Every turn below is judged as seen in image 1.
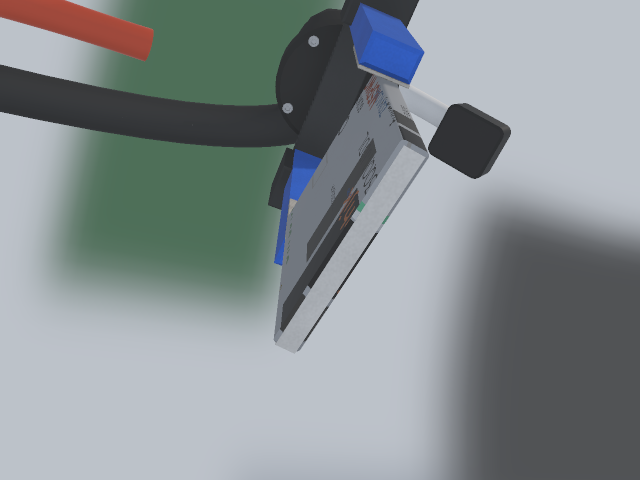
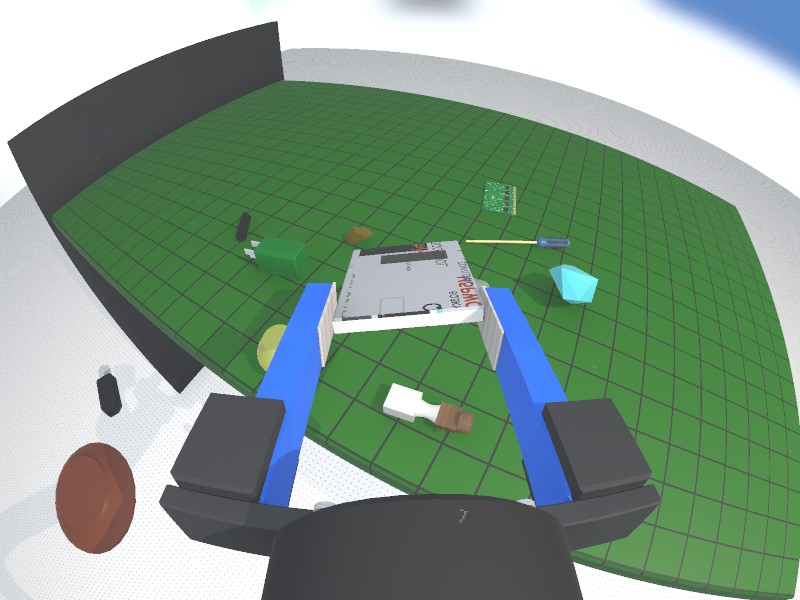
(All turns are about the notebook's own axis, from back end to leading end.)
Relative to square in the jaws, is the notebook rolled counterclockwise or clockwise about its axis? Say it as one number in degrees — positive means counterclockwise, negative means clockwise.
-7
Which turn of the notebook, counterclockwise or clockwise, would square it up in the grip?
Counterclockwise
